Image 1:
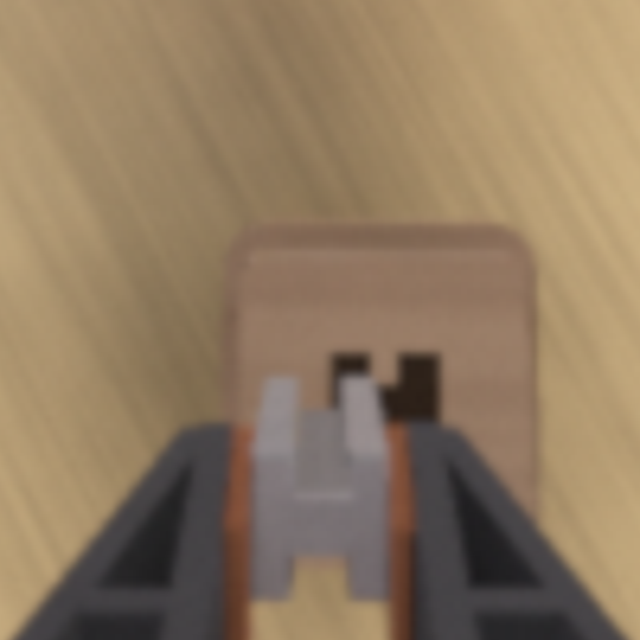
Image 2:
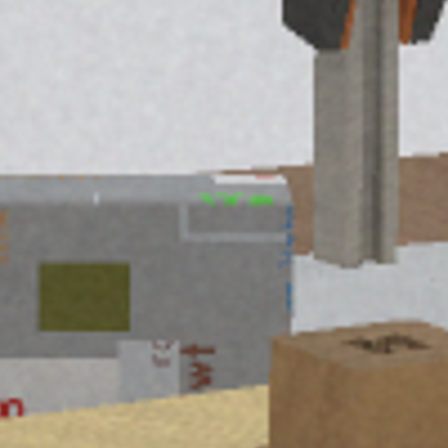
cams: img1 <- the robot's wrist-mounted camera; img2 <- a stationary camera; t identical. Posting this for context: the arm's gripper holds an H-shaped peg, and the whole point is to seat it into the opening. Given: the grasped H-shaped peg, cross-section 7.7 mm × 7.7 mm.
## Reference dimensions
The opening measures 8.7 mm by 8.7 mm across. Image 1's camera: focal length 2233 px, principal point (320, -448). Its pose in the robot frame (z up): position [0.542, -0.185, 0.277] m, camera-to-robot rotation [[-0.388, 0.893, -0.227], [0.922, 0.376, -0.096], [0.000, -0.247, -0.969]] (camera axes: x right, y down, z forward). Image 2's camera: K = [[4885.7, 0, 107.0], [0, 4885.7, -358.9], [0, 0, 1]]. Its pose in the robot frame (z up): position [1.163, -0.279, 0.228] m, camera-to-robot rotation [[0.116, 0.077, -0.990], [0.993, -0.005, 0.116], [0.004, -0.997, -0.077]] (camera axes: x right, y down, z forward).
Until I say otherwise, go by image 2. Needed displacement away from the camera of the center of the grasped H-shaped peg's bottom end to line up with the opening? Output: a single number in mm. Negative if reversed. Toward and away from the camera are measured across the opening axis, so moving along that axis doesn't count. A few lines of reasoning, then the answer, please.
Tip at (355, 261), opening at (387, 344)
Gap along the axis ≈ 11.2 mm
Pushed straight in, it lands at (354, 348)
Its miss has a component of 4.9 px toward the camera
Scale that way ≈ 1.74 px/mm
Offset = 4.9 / 1.74 = 2.8 mm
So: +2.8
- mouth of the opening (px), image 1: (385, 411)
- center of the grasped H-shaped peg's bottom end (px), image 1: (320, 432)
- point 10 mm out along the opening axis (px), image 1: (389, 428)
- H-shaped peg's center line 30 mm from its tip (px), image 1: (320, 500)
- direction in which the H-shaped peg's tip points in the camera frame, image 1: [0.00, 0.25, 0.97]
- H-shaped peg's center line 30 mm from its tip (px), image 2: (357, 25)
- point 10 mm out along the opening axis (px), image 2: (388, 266)
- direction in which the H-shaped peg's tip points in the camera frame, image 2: [0.00, 1.00, 0.08]
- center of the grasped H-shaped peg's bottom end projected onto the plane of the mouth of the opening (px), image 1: (320, 412)
